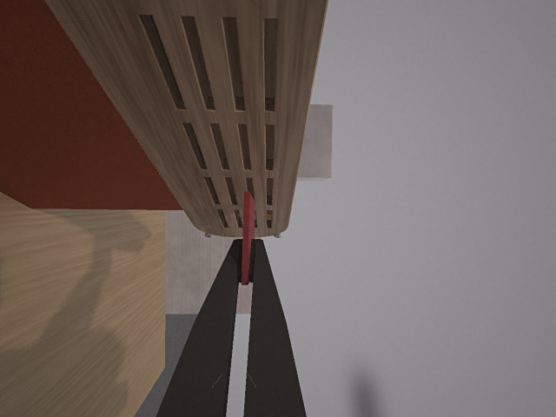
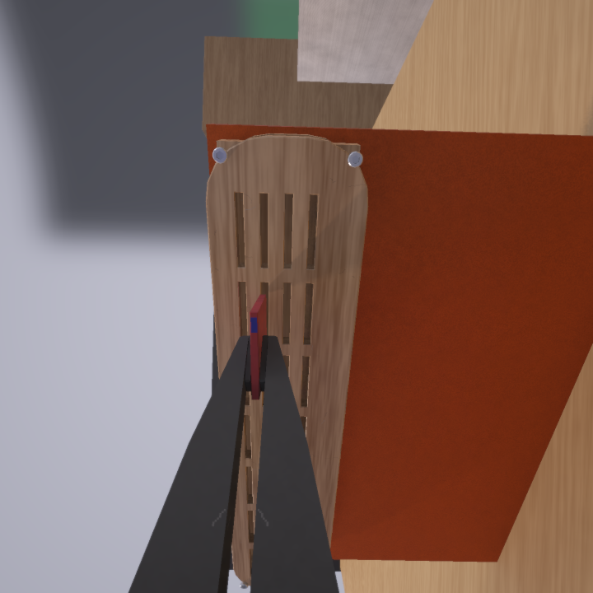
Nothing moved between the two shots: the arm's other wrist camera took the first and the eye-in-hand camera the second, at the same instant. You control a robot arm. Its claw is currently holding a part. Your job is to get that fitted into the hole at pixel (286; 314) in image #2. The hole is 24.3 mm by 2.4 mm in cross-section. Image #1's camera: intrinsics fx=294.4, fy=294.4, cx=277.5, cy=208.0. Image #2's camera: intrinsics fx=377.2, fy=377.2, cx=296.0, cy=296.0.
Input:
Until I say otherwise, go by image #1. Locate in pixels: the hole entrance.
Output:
(231, 192)
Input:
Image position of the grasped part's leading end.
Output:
(250, 197)
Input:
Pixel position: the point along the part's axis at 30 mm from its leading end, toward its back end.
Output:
(248, 275)
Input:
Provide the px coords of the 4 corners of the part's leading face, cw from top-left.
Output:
(243, 191), (249, 191), (255, 201), (250, 201)
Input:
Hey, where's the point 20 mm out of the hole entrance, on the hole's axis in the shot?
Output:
(228, 239)
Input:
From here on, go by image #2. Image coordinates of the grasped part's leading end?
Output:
(263, 328)
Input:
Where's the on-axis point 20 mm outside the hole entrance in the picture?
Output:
(285, 346)
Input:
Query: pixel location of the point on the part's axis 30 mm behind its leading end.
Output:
(255, 354)
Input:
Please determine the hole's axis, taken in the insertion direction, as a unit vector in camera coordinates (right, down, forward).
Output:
[0.00, -0.43, 0.90]
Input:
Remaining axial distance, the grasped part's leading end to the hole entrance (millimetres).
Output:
3.6 mm
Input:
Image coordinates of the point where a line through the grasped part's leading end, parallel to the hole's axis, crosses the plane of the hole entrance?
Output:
(264, 323)
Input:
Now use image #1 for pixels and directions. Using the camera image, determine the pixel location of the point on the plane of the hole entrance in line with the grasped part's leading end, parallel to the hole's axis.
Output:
(250, 188)
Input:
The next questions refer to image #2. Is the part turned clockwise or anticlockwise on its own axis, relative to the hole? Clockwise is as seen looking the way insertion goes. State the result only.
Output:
anticlockwise
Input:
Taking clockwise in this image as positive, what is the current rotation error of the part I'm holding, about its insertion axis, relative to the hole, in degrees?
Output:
-2°
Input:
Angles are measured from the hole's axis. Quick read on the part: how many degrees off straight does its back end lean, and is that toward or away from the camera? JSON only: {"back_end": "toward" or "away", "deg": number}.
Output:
{"back_end": "toward", "deg": 17}
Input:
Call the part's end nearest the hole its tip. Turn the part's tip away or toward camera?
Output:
toward
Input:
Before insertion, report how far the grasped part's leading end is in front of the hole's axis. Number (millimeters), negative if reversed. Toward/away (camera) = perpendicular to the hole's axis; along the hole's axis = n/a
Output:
-4.3
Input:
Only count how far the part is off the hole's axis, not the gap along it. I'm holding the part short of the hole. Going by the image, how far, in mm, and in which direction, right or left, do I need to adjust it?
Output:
7.5 mm, right
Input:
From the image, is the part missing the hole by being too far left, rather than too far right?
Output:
Yes
